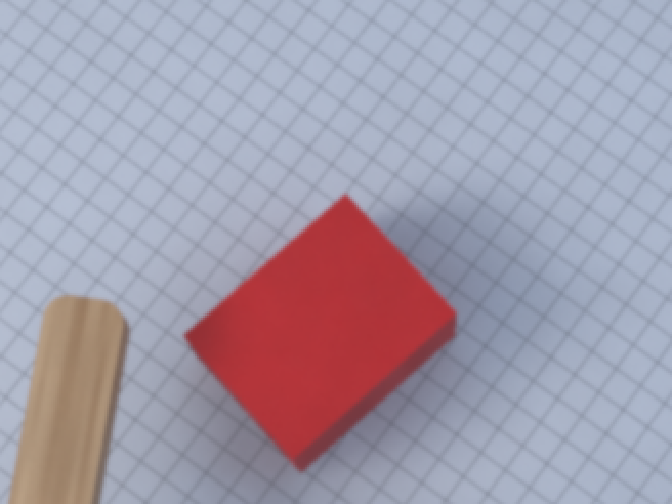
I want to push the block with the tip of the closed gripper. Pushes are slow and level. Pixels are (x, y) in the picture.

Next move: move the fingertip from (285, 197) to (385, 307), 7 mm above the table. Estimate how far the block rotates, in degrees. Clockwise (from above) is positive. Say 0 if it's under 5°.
43
